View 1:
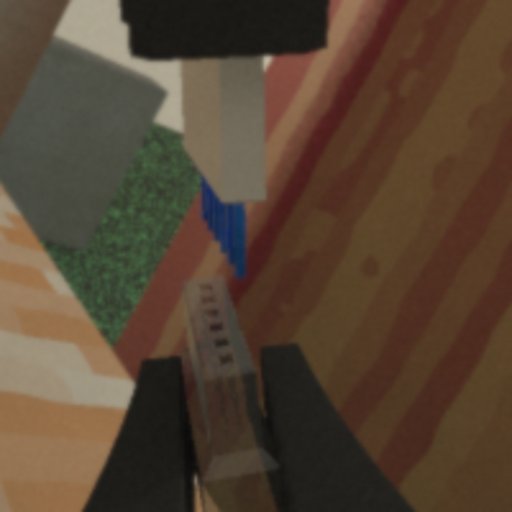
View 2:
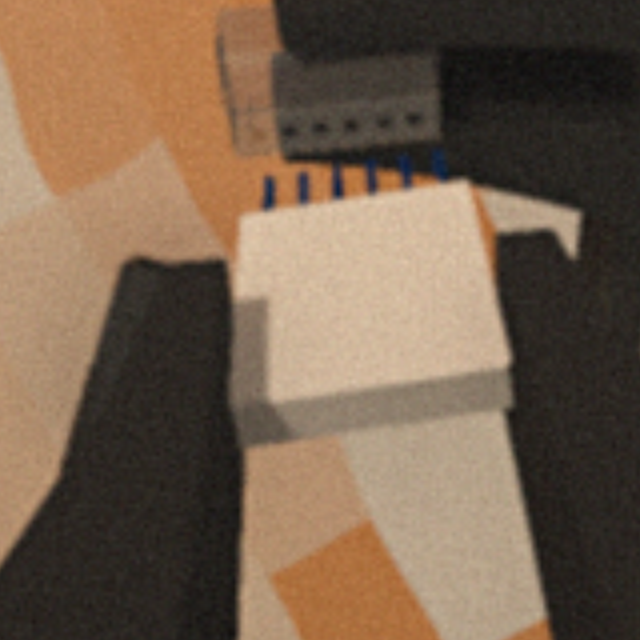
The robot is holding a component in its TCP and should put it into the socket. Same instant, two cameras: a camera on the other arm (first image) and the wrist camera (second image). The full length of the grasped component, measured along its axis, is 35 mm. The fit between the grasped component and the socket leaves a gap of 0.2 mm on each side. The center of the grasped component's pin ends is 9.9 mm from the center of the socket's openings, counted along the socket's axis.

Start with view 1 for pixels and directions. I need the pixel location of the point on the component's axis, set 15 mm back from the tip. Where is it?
(218, 119)
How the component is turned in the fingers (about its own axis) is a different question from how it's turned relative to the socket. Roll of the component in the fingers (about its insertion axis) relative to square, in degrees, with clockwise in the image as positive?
-4°
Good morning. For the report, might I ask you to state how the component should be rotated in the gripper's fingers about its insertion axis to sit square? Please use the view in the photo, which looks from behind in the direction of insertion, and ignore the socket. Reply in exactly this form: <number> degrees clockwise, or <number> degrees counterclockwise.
4 degrees clockwise
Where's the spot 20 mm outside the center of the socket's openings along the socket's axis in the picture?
(196, 161)
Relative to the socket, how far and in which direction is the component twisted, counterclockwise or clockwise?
It's twisted 4° counterclockwise.
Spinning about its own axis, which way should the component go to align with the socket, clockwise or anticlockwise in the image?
It should go clockwise.
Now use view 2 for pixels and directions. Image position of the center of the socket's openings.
(336, 128)
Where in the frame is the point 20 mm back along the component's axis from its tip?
(363, 288)
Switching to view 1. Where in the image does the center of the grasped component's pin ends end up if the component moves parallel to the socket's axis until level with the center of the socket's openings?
(229, 322)
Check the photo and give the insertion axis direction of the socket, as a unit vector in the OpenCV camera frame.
[0.10, 0.96, 0.25]
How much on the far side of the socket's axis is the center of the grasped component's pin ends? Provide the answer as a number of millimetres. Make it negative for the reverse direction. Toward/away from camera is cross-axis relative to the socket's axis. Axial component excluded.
-1.0
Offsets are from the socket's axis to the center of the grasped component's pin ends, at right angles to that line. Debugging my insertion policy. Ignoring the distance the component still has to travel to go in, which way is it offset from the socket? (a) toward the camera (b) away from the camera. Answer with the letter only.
a
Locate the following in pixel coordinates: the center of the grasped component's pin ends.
(221, 245)
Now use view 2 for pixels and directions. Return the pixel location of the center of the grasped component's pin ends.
(353, 167)
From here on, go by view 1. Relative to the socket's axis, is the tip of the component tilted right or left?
left
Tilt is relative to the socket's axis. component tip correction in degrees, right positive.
4
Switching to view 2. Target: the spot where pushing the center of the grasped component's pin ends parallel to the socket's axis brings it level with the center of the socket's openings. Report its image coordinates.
(346, 114)
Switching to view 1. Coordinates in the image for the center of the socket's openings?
(214, 319)
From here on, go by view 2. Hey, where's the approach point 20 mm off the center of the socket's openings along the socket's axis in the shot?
(350, 246)
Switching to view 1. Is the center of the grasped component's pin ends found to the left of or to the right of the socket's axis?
right
